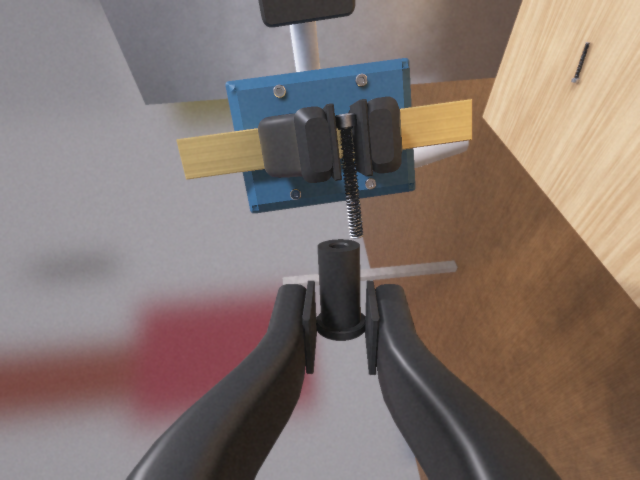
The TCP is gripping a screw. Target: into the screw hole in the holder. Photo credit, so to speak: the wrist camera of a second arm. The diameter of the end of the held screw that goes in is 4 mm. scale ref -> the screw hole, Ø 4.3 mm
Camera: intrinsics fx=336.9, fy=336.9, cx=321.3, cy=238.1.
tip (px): (356, 236)
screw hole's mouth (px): (338, 245)
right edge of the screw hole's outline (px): (346, 245)
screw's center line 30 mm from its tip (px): (344, 122)
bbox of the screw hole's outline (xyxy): [330, 242, 346, 247]
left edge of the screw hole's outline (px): (330, 245)
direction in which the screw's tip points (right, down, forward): [0.13, 0.95, 0.29]
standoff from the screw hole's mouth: 0.3 mm
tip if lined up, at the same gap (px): (338, 244)
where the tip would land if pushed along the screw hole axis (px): (356, 237)
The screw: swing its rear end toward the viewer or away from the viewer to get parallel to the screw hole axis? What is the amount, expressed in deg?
away, 1 degree
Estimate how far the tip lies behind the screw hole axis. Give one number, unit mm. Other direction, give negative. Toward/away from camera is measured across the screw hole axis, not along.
6.5
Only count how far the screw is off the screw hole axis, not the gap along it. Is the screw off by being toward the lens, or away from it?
Away from the lens, 6.5 mm.
